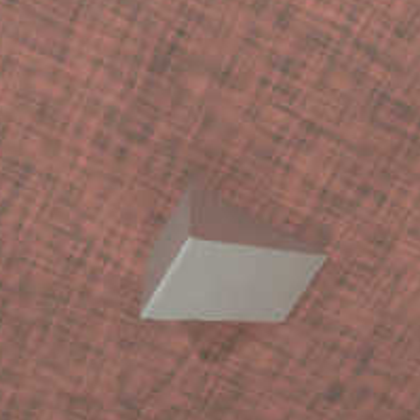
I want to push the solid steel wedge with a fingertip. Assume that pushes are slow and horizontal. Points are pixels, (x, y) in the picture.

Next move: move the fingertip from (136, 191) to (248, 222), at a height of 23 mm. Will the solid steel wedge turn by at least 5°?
Yes.
